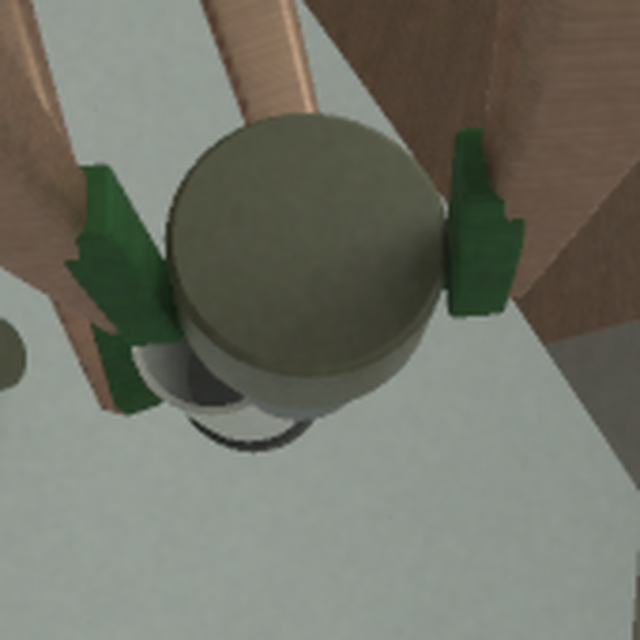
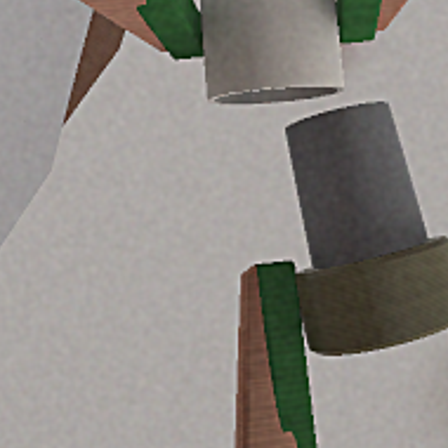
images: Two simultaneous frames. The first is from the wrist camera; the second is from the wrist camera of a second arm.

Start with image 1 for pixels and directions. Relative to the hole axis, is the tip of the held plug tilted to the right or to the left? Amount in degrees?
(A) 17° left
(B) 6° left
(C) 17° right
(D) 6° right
B
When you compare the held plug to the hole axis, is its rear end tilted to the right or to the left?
right
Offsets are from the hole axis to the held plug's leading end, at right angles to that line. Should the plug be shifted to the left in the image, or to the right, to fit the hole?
It should be shifted to the left.
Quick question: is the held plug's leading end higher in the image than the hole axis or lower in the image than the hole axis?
lower
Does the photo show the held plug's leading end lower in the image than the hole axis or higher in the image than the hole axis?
lower
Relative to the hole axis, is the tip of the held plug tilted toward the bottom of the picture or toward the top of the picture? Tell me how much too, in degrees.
down, 7°
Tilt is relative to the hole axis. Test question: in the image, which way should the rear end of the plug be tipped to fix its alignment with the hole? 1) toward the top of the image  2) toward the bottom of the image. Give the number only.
2
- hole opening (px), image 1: (213, 330)
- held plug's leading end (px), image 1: (298, 350)
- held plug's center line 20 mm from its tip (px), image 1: (302, 304)
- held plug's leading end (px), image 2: (337, 117)
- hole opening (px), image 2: (275, 95)
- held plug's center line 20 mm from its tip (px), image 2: (361, 217)
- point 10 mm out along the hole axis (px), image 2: (280, 150)
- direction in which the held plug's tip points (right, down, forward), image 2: [-0.23, -0.94, 0.25]
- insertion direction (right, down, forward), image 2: [-0.09, -0.98, 0.17]
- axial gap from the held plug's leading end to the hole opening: 4.4 mm
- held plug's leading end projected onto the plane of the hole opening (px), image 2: (334, 94)
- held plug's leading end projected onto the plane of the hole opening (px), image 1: (301, 355)
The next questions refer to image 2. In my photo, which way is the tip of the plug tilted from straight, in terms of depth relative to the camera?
Away from the camera
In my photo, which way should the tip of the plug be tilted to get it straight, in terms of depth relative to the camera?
Toward the camera
